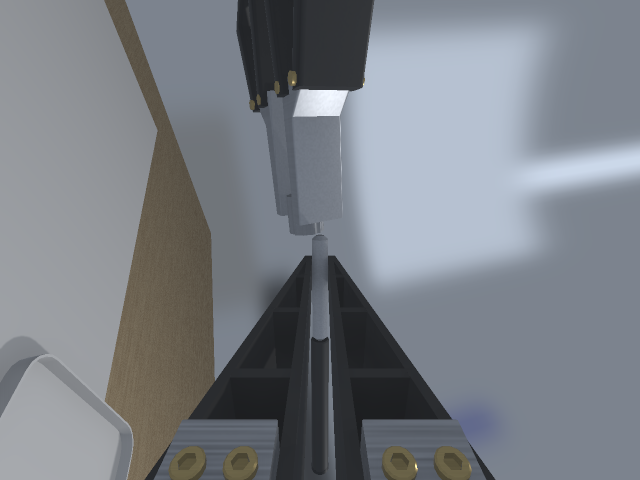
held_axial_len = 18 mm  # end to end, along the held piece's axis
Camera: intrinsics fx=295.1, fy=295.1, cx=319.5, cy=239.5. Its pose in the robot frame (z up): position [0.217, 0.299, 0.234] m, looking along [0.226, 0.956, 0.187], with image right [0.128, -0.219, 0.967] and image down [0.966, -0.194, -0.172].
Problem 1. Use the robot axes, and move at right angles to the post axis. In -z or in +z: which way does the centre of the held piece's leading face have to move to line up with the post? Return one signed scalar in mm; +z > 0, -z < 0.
7
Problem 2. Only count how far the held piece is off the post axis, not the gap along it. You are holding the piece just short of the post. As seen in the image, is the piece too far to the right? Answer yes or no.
No
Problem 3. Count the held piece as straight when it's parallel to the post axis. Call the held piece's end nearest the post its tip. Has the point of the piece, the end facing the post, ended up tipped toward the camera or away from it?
Away from it
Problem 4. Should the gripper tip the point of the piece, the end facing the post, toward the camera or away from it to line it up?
Toward the camera
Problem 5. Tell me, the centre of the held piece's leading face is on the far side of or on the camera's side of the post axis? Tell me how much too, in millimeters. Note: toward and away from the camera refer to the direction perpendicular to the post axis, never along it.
Unclear from this view: somewhere between 6 mm to the camera's side and 6 mm to the far side. A closer look or another angle would help.
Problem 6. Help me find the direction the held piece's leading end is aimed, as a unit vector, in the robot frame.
[1.00, 0.08, -0.04]
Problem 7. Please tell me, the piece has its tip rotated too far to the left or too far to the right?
Too far to the right.
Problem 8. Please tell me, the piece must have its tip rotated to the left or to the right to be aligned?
To the left.
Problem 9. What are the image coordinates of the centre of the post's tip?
(320, 235)
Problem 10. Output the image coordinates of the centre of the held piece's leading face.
(306, 230)
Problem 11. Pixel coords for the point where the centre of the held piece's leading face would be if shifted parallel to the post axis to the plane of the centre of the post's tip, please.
(306, 235)
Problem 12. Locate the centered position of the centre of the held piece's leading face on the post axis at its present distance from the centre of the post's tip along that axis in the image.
(320, 230)
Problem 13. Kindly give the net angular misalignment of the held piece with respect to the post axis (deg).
7
